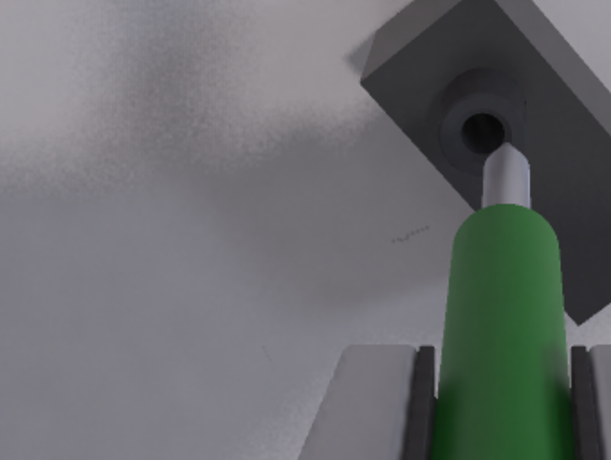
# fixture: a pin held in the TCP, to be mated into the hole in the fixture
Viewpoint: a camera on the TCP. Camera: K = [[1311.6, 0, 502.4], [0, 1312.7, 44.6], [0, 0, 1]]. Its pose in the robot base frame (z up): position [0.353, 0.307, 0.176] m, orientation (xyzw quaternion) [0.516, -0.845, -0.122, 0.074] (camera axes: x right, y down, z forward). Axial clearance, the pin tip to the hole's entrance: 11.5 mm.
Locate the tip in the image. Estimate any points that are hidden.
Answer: (507, 145)
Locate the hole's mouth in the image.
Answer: (482, 136)
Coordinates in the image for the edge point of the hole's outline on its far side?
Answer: (482, 157)
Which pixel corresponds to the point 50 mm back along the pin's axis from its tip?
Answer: (504, 327)
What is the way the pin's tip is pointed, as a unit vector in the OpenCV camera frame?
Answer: [0.01, -0.28, 0.96]
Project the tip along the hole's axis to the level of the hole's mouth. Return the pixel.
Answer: (506, 116)
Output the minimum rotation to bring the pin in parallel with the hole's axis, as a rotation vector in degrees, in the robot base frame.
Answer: [0, 0, 0]
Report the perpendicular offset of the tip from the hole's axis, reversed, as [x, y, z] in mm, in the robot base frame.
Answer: [-1.1, 4.5, 0.0]
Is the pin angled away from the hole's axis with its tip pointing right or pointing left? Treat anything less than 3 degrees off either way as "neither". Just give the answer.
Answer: neither
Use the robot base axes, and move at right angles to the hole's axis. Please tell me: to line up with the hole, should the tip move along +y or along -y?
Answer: +y
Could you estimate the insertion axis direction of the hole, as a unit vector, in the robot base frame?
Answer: [0.00, 0.00, -1.00]
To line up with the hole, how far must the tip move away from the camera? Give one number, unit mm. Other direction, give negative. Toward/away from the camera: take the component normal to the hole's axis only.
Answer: 3.0
